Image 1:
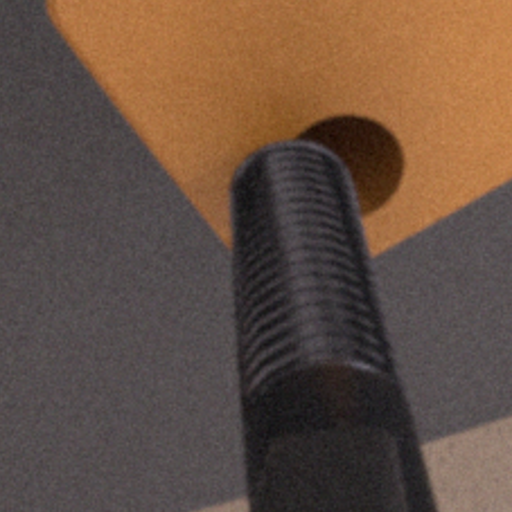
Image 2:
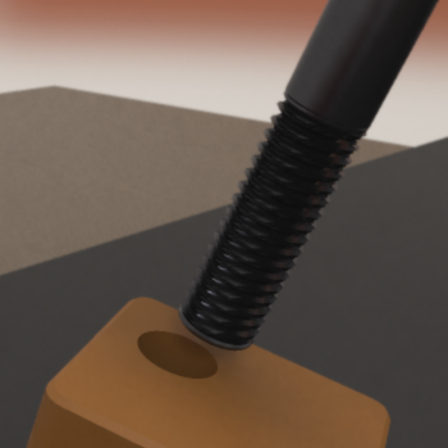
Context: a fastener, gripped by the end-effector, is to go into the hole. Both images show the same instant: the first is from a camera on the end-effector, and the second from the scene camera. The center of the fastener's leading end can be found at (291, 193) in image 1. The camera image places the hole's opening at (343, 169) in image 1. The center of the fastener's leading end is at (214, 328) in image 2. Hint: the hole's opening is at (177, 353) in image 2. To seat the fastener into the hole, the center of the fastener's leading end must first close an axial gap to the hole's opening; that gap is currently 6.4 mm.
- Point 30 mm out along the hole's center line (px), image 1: (375, 277)
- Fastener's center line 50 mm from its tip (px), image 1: (322, 392)
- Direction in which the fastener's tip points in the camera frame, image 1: [-0.19, -0.42, 0.89]
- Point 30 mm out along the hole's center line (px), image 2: (222, 242)
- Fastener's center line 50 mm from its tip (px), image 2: (311, 138)
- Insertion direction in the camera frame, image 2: [-0.28, 0.82, 0.50]
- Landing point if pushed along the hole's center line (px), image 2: (204, 350)
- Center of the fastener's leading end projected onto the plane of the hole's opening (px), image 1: (286, 172)
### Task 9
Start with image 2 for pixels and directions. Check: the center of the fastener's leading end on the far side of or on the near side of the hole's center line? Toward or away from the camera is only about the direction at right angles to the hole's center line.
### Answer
Far side
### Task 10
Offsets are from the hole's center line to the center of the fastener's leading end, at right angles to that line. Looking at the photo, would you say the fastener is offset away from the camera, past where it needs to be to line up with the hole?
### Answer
Yes
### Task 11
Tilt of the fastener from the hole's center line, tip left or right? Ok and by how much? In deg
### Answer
Left, 4°
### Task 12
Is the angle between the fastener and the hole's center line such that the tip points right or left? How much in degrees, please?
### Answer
Left, 4°
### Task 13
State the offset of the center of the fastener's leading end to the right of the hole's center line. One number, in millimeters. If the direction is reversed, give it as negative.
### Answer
+5.7
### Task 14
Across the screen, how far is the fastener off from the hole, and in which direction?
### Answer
5.7 mm to the right
